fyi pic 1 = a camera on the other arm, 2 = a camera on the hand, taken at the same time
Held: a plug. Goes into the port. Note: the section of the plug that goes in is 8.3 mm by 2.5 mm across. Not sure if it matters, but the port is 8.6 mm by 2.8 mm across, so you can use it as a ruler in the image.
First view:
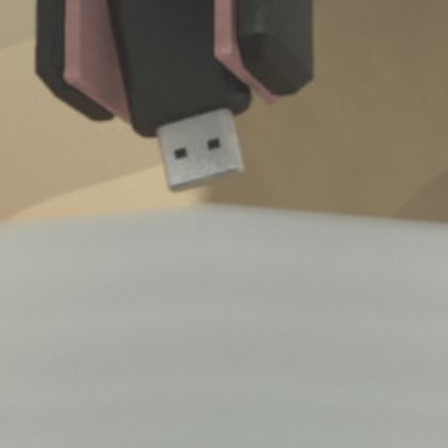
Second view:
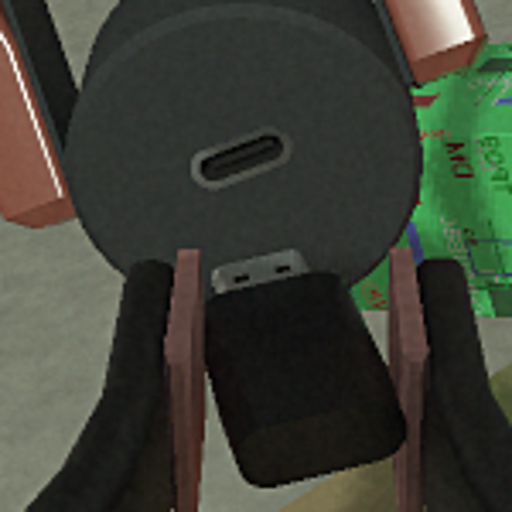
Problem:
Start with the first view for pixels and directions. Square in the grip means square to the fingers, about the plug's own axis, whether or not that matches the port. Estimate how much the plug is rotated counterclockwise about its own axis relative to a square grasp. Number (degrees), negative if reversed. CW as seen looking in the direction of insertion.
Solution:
8
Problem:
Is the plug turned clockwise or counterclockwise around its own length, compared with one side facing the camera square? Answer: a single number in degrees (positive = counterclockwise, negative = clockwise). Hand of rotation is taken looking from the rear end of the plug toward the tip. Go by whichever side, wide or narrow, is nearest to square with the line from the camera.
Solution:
-11
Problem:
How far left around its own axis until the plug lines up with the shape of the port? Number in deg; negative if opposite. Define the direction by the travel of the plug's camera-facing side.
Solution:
-15
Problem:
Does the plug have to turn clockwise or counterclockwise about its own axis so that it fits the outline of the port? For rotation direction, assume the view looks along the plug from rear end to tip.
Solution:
Counterclockwise
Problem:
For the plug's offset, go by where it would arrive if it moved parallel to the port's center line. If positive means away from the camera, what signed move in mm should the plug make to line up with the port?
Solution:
-4.4 mm
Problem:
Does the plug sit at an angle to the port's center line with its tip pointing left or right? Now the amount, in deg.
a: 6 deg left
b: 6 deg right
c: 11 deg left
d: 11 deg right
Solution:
d
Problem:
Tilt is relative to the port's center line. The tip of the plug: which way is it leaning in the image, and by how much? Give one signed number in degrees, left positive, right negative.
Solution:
-11°
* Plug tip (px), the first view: [206, 181]
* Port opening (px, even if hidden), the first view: [205, 293]
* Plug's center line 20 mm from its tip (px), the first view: [169, 5]
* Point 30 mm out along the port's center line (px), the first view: [205, 11]
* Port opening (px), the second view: [241, 158]
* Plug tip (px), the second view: [257, 268]
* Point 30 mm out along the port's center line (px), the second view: [233, 344]
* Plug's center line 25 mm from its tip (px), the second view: [317, 430]
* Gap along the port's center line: 13.0 mm
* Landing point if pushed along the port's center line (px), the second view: [258, 195]
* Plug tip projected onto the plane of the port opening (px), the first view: [206, 303]
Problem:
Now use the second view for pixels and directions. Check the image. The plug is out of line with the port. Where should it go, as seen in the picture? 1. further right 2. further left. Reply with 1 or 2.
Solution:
2
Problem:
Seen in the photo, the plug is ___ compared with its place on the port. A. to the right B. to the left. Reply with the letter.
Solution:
A
